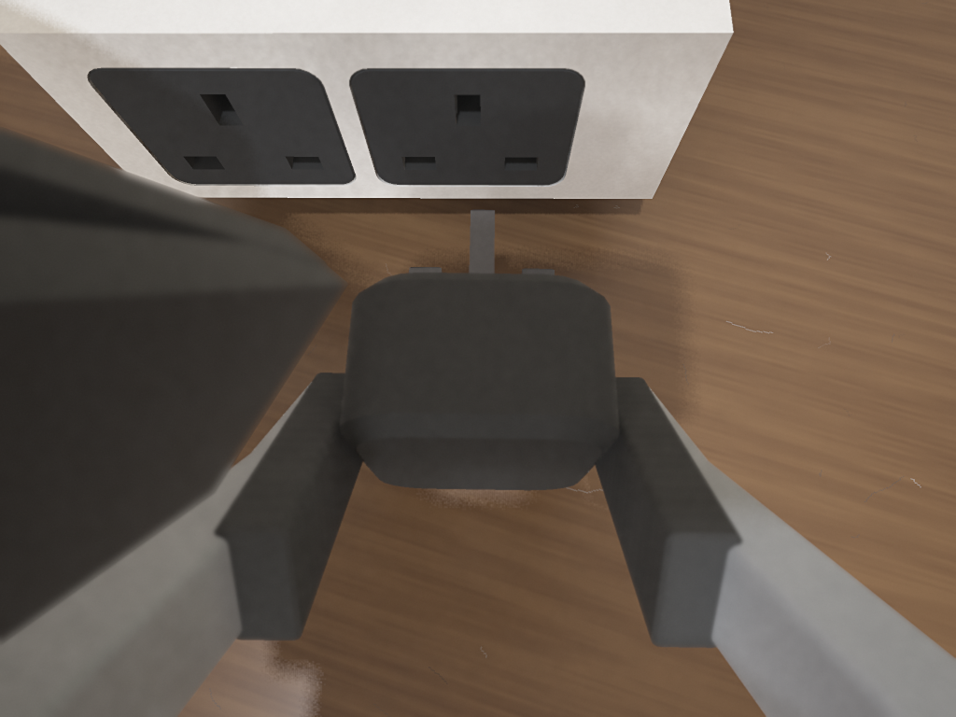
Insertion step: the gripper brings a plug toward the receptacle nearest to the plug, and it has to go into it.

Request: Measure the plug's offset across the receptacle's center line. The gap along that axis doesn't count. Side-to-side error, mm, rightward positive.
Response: 2.8 mm
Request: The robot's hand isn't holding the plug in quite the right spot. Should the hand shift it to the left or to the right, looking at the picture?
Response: It should shift it to the left.
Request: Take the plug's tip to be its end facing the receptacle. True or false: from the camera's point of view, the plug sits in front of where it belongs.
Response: True
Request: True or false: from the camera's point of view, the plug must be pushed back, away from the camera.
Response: True
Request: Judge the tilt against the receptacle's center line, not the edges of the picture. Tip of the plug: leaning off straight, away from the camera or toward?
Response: Away
